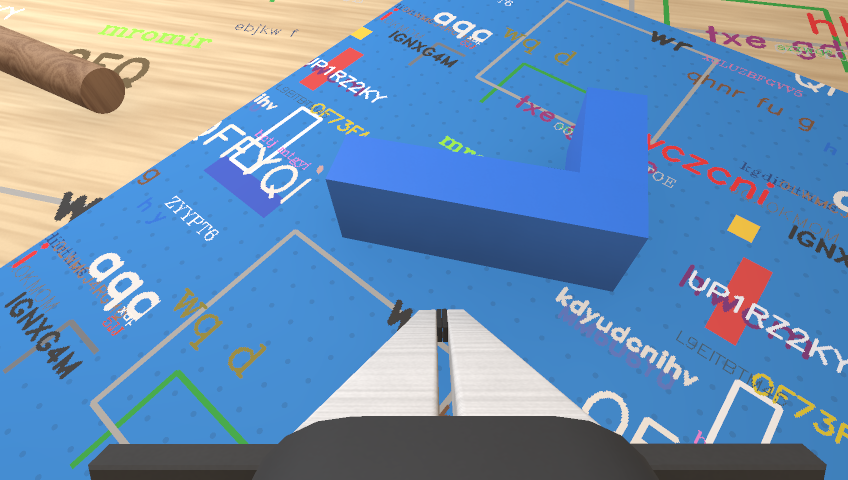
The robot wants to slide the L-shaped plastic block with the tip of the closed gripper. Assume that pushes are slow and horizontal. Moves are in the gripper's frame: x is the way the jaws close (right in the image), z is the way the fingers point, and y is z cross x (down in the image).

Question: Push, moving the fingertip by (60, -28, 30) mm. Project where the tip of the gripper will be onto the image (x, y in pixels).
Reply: (602, 212)

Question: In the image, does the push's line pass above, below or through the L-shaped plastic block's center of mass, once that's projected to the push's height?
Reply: Below it

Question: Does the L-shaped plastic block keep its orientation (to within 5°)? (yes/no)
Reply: no
